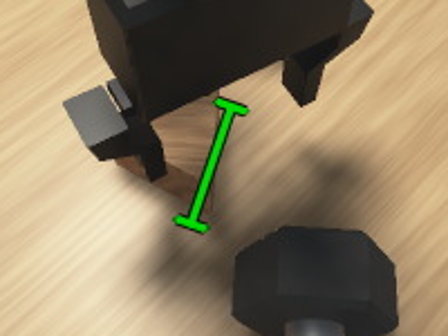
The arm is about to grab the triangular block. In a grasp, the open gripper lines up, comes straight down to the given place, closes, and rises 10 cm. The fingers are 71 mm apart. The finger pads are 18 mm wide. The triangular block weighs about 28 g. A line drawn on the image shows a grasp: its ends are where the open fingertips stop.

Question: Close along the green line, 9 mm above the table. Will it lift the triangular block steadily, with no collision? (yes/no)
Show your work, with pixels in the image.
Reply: Open fingertips: (191, 223) and (231, 106)
Way in: clear.
The fingers overlap it by 25 mm from their tips.
Width at the pads: 51 mm
Once gripped, the pads press on it head-on.
Weight: about 28 g
Center of mass: (180, 151), 15 mm horizontally from the middle of where it's gripped
The pads can hold that.
Answer: yes
